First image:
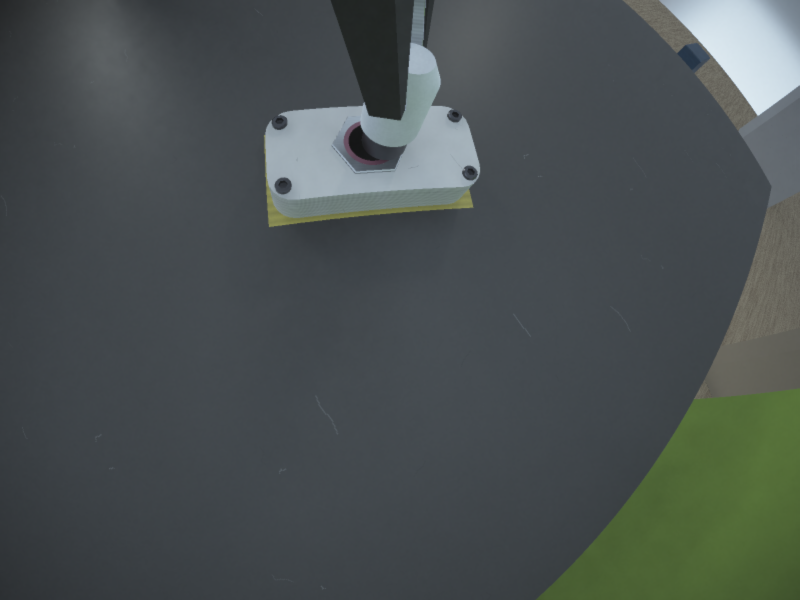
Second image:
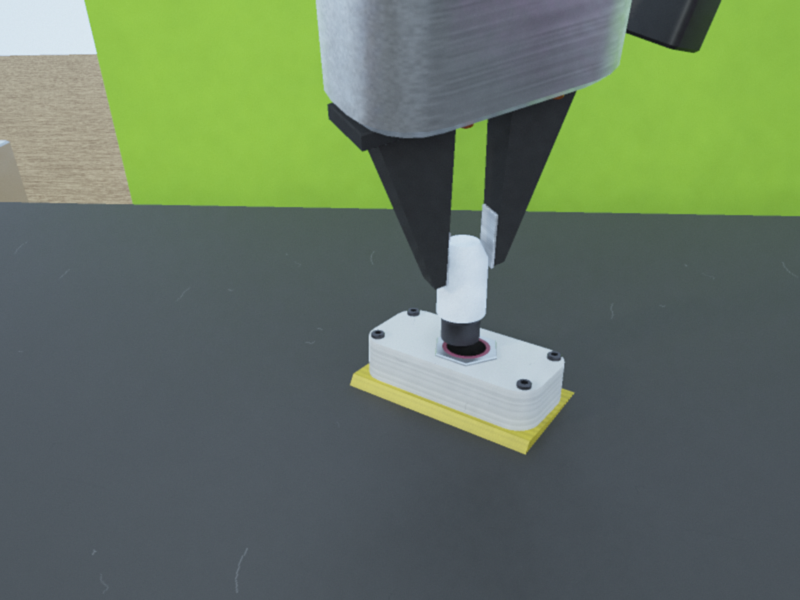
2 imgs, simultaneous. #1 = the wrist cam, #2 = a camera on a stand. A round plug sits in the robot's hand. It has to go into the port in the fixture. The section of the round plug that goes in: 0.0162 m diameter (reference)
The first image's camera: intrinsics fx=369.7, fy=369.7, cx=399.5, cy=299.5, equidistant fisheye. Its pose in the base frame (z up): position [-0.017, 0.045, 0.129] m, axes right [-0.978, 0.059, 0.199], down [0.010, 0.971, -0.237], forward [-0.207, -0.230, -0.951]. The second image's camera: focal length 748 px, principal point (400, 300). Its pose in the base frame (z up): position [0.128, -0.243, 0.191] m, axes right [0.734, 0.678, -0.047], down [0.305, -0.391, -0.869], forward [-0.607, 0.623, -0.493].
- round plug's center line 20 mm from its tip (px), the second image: (461, 298)
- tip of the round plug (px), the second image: (459, 341)
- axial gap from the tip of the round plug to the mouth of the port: 0 mm
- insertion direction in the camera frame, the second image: [-0.01, 0.91, 0.42]
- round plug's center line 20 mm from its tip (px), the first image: (393, 111)

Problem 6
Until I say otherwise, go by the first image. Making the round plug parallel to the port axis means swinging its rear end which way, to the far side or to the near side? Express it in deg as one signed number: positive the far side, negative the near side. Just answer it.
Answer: -1
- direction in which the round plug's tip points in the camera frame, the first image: [-0.21, 0.17, 0.96]
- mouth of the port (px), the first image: (370, 141)
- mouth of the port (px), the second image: (466, 346)

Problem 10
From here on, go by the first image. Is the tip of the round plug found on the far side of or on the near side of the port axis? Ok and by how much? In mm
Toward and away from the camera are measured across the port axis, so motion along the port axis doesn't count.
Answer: 0 mm
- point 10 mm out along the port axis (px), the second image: (467, 325)
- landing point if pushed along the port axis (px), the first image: (382, 145)
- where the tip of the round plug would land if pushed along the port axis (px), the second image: (459, 342)
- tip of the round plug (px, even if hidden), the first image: (382, 145)

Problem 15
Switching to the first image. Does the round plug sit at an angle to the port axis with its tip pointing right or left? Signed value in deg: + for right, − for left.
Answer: 1

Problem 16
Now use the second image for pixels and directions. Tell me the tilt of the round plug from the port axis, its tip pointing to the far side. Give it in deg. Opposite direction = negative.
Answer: 1
